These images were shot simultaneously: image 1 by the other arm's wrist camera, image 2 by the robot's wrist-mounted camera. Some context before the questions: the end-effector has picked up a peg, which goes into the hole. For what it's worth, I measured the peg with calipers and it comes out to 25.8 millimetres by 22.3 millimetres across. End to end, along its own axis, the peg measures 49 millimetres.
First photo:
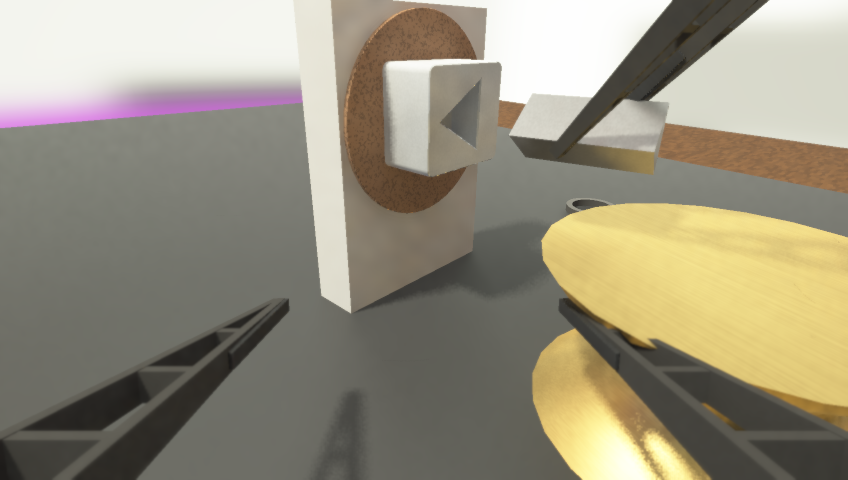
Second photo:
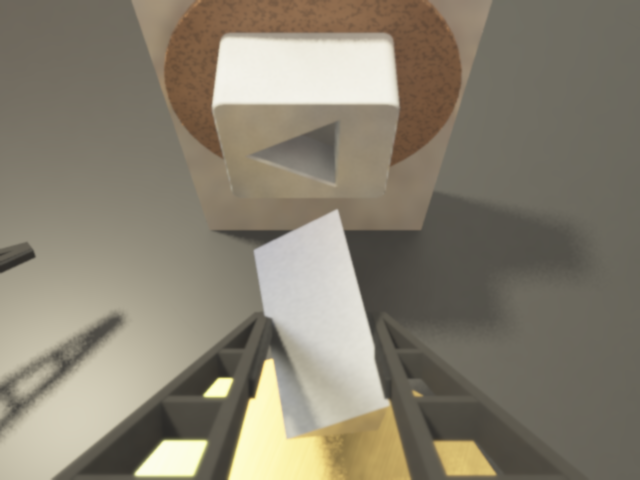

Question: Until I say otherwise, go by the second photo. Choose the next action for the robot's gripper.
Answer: Tilt the peg's back end 12° left, pivoting on its tip. Shift the peg 0.8 mm left and 1.2 mm closer to the camera. Then push it straight in.
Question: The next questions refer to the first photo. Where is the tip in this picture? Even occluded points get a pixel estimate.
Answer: [522, 128]
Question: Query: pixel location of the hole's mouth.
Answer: [466, 117]
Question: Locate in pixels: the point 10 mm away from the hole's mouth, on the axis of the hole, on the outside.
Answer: [486, 120]
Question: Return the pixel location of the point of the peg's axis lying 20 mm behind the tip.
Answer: [573, 134]
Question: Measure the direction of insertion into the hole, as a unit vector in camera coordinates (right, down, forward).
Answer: [-0.74, -0.29, 0.61]
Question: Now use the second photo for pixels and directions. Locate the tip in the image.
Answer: [309, 240]
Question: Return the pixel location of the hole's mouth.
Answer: [307, 156]
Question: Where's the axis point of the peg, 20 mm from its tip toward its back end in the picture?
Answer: [324, 308]
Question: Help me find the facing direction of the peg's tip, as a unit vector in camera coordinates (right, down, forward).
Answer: [-0.20, -0.85, 0.48]
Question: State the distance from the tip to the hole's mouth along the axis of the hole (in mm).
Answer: 27.0
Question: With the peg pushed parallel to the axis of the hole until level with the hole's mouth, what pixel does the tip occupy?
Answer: [309, 159]
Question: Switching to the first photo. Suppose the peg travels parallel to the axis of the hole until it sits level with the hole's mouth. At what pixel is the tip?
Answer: [467, 120]
